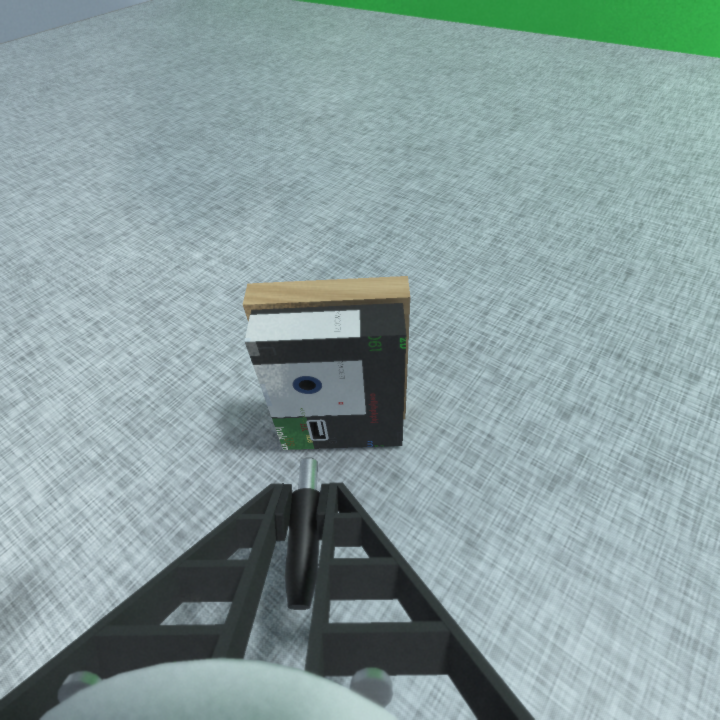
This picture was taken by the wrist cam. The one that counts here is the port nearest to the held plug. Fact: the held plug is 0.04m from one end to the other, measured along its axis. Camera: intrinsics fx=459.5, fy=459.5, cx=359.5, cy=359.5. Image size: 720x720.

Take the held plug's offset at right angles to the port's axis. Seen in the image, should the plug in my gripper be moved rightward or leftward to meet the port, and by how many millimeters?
Leftward, 2.4 mm

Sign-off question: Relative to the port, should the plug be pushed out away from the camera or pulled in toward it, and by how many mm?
In toward the camera, 5.0 mm

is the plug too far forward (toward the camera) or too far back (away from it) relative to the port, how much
too far back, 5.0 mm
